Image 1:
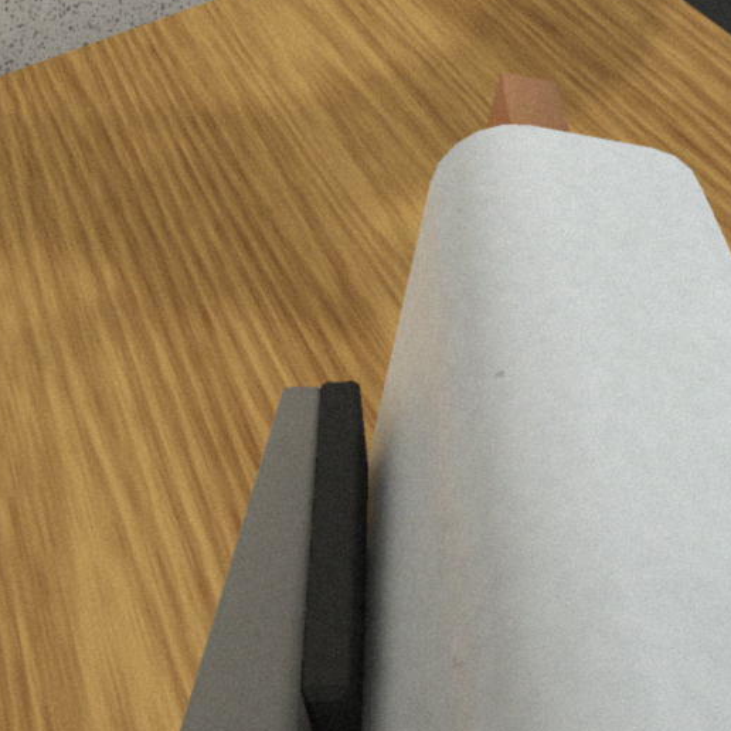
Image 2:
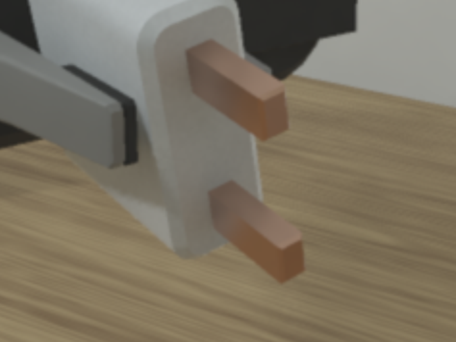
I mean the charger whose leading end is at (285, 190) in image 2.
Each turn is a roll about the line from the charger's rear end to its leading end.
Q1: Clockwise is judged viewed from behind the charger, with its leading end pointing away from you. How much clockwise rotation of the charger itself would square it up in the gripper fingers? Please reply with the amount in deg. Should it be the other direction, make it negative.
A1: -12
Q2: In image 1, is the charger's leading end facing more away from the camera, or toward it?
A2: Away
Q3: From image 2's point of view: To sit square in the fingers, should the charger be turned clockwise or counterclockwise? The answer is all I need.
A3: Clockwise
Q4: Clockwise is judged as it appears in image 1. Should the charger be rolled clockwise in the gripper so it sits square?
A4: No
